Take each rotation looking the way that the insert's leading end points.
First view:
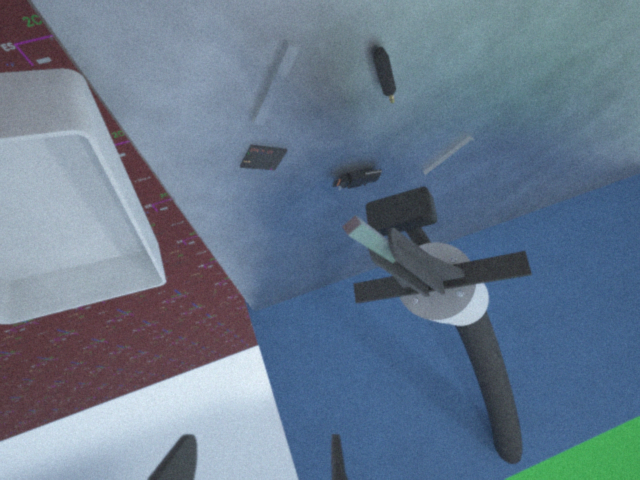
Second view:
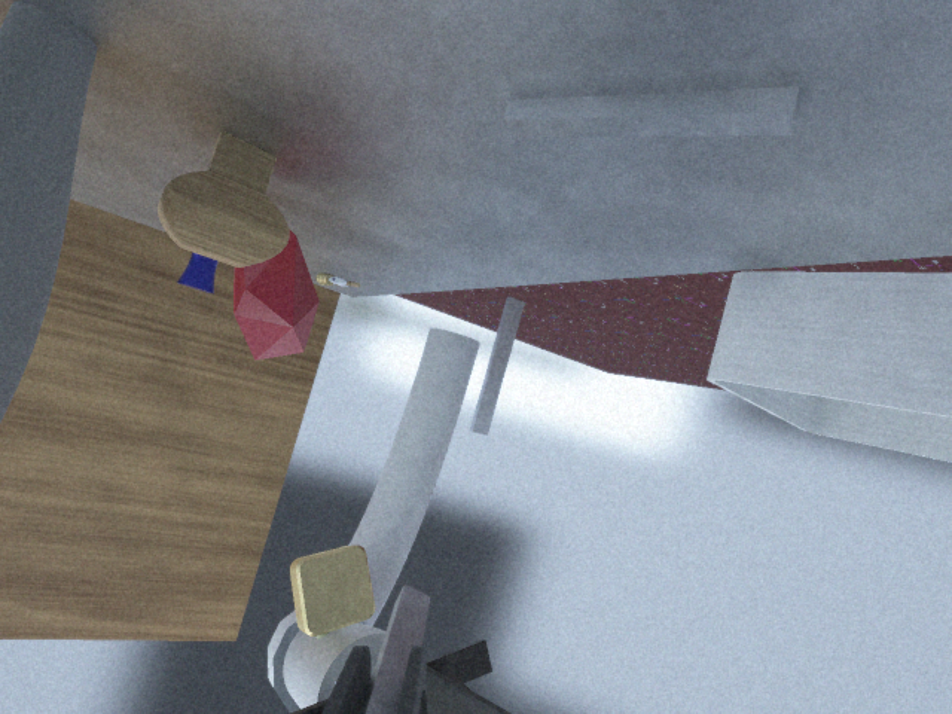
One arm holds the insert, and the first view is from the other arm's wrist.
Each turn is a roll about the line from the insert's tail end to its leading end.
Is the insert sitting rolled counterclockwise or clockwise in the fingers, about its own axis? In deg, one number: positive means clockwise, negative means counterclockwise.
27.7
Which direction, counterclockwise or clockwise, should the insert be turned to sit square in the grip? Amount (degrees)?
Counterclockwise, 27.7°
